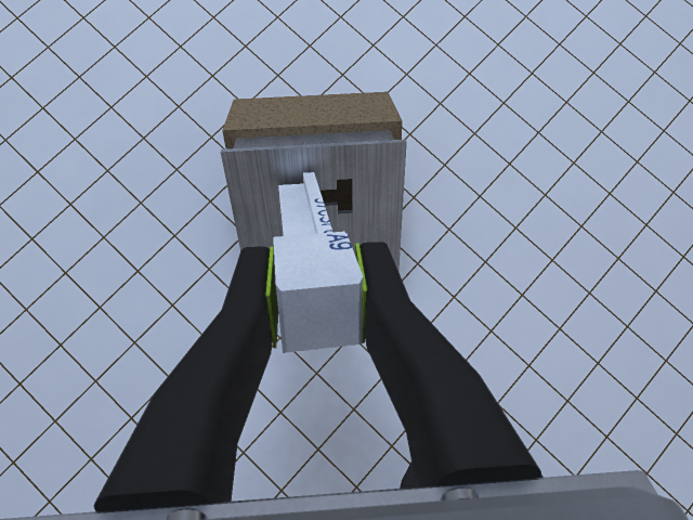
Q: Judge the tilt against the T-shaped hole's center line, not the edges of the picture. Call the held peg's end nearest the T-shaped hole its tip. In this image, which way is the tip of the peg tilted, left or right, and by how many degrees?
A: Left, 4.9 degrees

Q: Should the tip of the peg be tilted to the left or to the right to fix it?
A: The tip should be tilted to the right.

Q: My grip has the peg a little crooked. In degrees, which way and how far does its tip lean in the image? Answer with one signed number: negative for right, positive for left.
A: 4.9°

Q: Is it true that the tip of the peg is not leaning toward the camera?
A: Yes

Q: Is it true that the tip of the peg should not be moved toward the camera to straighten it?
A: No

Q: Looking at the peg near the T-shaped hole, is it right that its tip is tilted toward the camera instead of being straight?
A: No

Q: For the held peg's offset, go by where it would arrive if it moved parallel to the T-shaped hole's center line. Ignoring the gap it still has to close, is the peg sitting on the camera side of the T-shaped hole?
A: Yes

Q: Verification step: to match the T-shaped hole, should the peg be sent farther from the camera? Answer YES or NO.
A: YES

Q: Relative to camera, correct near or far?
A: Far

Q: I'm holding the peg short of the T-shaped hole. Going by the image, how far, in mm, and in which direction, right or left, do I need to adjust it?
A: 14 mm, right

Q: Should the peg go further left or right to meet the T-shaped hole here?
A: right
